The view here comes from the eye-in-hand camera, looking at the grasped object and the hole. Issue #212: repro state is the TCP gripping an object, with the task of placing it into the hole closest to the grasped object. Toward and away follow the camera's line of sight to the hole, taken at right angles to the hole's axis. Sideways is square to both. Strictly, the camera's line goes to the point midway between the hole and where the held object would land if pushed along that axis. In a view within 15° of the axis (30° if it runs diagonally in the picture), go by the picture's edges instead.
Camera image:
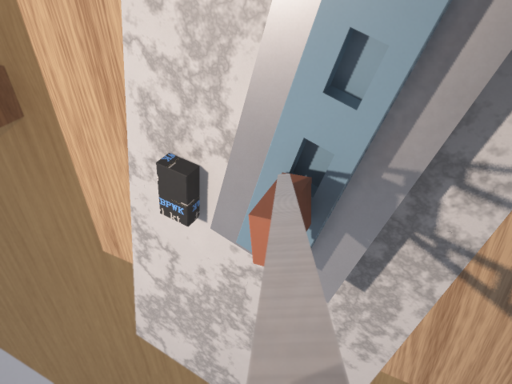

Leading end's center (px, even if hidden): [297, 197]
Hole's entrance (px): [308, 168]
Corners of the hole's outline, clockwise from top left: [303, 137], [334, 154], [313, 197], [285, 181]
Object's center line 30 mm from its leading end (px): [270, 238]
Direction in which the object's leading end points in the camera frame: [0.43, -0.51, 0.75]

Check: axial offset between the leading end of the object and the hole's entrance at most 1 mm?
Yes
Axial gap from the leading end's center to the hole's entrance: 0.9 mm
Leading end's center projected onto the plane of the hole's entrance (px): [298, 196]

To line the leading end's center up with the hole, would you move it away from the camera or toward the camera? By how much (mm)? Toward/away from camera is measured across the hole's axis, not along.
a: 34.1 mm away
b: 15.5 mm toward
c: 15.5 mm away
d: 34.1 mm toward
b

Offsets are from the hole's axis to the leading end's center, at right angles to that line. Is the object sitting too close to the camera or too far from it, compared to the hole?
Too far

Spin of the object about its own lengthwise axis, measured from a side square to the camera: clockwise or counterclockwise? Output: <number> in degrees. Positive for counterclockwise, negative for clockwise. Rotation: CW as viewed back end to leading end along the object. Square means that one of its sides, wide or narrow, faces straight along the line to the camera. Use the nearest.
29

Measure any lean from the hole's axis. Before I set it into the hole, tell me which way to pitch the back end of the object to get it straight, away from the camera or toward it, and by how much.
Away from the camera by 4°

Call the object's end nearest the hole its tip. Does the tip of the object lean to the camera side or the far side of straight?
It leans to the far side, by 4°.

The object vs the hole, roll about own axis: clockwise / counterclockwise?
Counterclockwise

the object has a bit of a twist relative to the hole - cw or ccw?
ccw
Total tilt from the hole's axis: 4°
